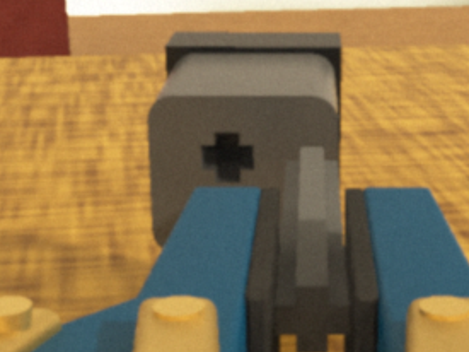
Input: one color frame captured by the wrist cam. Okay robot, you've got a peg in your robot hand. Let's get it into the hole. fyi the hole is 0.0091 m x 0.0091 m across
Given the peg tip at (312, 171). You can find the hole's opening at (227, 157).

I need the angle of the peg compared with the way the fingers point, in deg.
1
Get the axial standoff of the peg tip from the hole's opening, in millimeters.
8.7
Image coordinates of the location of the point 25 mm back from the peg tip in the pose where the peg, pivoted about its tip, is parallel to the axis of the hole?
(312, 220)
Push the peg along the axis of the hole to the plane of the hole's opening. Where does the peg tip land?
(312, 156)
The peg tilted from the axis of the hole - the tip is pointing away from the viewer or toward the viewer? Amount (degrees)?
0°
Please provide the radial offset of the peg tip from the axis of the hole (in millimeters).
14.6
